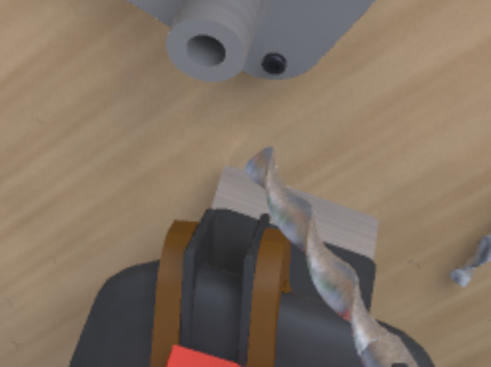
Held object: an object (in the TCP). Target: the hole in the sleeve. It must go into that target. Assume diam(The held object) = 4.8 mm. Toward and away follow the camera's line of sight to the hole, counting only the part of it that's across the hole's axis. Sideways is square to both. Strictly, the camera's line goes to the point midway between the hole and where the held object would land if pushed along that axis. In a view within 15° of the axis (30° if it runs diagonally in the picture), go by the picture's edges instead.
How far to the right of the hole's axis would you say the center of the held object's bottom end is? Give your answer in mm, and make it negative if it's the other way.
11
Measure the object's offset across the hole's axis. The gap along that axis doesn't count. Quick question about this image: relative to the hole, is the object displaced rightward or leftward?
It's displaced rightward.
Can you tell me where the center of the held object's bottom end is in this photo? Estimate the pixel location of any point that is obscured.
(258, 159)
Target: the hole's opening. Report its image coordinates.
(206, 50)
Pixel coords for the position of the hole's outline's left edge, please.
(186, 44)
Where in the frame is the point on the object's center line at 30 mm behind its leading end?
(363, 322)
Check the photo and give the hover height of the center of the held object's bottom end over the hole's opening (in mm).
22 mm
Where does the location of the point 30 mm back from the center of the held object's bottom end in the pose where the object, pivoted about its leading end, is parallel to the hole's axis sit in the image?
(207, 343)
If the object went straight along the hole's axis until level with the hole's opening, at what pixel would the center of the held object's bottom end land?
(287, 56)
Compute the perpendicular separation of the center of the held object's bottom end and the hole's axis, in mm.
11 mm
